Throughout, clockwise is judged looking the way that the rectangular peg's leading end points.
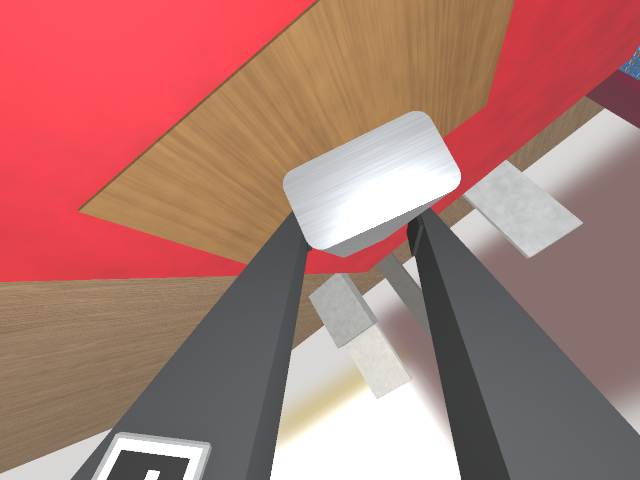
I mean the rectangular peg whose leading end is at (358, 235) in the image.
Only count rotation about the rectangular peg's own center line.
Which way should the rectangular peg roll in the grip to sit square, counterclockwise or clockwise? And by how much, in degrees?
27° clockwise
